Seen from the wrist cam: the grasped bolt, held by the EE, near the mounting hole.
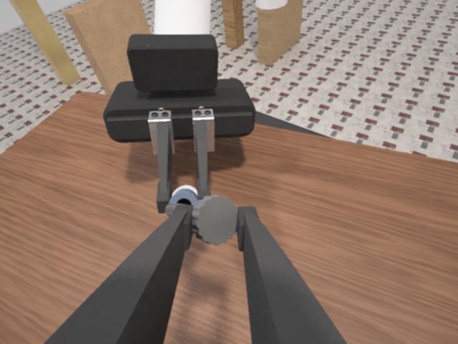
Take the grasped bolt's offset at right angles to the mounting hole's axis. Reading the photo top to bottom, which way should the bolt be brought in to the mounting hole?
Toward the top
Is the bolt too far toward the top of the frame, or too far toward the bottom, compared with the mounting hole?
Too far toward the bottom
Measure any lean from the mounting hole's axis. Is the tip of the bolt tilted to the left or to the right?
The tip is tilted to the left.
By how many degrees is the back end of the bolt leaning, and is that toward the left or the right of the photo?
25°, toward the right.
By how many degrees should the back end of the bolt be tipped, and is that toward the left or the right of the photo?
25°, toward the left.
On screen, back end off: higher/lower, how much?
Higher, 2°
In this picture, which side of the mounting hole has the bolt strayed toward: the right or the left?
It has strayed toward the left.
